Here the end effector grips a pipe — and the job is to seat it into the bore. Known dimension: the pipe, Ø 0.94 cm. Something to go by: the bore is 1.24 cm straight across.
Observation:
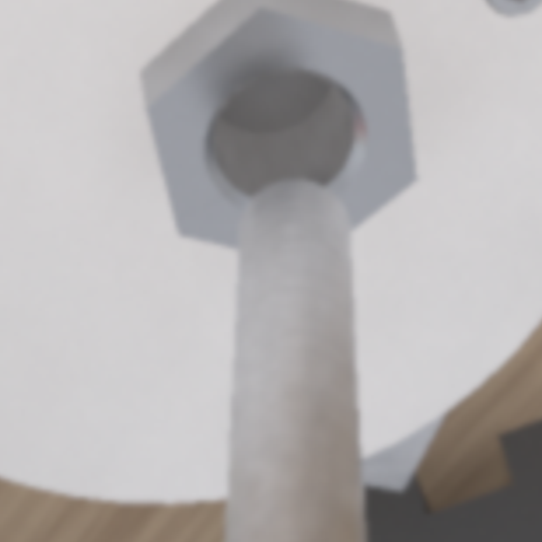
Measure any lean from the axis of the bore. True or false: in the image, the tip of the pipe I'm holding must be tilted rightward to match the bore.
False

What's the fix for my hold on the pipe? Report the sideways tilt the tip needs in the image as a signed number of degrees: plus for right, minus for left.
-6°

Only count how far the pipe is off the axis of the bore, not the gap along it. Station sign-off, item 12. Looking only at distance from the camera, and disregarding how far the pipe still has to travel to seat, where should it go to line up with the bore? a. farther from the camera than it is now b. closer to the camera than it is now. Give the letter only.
b

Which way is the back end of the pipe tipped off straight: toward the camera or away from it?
The back end is tipped toward the camera.

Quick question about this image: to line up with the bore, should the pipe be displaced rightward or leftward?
It should be displaced rightward.

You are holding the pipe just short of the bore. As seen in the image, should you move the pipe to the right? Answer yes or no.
Yes

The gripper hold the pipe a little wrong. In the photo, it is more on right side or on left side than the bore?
Left side
